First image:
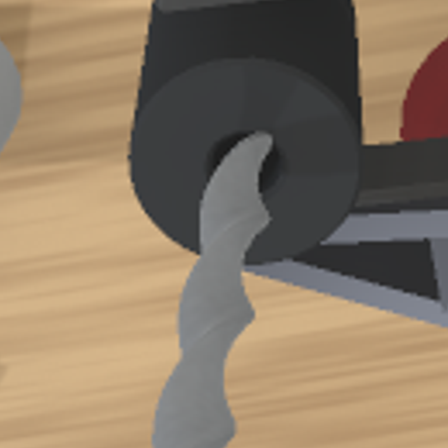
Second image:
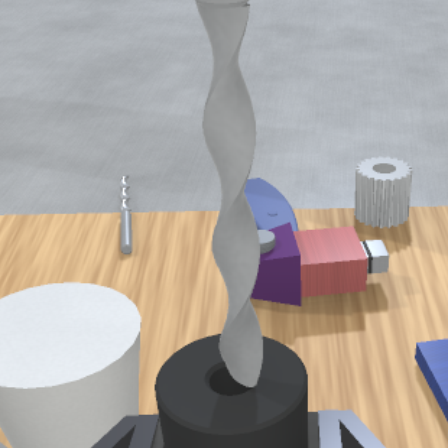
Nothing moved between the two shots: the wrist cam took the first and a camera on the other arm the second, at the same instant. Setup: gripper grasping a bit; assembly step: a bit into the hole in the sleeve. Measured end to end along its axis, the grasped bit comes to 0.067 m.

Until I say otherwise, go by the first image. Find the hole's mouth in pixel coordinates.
(246, 167)

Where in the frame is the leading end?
(246, 154)

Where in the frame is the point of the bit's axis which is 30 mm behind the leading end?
(197, 415)

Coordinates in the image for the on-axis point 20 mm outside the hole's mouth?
(238, 329)

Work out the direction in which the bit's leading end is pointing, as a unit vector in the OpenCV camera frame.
[0.02, -0.56, 0.83]

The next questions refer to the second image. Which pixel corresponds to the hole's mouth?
(231, 377)

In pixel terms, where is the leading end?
(242, 375)

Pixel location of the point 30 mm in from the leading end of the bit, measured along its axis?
(227, 88)

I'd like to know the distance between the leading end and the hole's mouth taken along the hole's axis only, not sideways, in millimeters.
0 mm

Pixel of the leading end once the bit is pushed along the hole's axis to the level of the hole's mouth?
(242, 378)

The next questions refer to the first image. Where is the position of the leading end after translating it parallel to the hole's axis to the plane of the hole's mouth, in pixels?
(246, 151)

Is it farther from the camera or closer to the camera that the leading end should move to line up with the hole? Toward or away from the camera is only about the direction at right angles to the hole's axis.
farther

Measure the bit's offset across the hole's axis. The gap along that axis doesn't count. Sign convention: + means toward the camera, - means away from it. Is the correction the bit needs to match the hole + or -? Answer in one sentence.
The correction is -.

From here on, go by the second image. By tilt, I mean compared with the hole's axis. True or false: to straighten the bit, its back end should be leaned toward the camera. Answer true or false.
true
